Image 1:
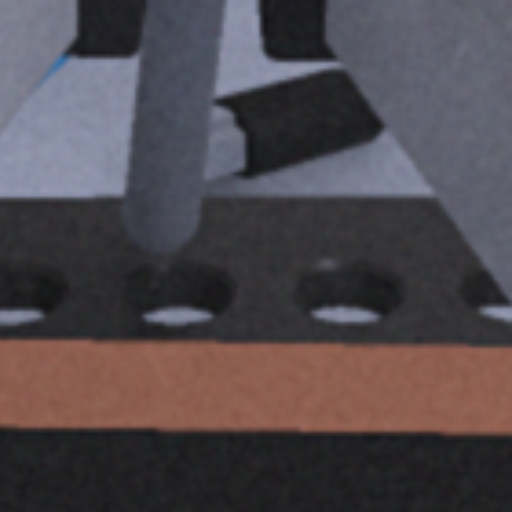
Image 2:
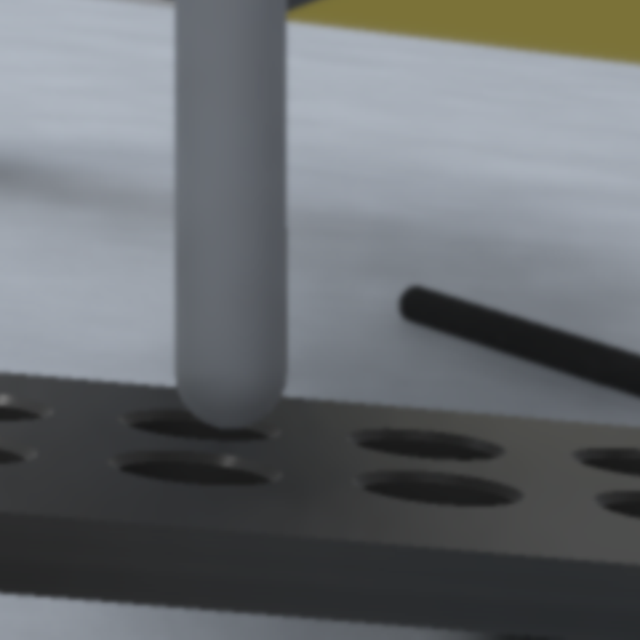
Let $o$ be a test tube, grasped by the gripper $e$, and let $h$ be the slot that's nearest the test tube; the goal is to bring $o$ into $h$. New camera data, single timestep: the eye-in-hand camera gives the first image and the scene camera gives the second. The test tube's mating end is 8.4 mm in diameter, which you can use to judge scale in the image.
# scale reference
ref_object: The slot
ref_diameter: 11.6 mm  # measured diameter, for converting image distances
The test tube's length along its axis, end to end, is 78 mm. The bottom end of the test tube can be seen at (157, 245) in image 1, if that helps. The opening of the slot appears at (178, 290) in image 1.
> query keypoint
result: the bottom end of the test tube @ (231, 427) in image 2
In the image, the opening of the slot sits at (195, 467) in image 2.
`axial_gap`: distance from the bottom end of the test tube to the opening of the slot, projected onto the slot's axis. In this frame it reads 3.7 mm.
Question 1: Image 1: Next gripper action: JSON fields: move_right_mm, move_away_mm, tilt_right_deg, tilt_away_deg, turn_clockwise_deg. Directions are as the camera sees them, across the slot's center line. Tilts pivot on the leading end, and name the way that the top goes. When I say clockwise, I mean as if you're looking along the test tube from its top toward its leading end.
{"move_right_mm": 2.3, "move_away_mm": -2.8, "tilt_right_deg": -6, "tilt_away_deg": 10, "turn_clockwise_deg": 0}

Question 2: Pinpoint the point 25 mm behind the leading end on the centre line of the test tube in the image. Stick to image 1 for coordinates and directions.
(180, 44)

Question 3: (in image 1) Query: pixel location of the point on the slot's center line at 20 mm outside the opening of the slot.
(178, 113)

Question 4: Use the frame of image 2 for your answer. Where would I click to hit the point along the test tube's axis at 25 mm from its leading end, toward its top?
(230, 89)

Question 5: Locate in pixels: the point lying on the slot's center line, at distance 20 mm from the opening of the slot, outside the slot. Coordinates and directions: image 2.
(222, 200)

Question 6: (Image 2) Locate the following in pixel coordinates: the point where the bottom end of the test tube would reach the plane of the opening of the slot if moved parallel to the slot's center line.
(226, 477)

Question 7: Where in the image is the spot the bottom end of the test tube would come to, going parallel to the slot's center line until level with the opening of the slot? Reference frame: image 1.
(157, 276)

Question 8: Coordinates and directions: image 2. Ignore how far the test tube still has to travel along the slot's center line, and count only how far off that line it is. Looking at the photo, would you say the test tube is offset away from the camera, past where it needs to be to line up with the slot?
No
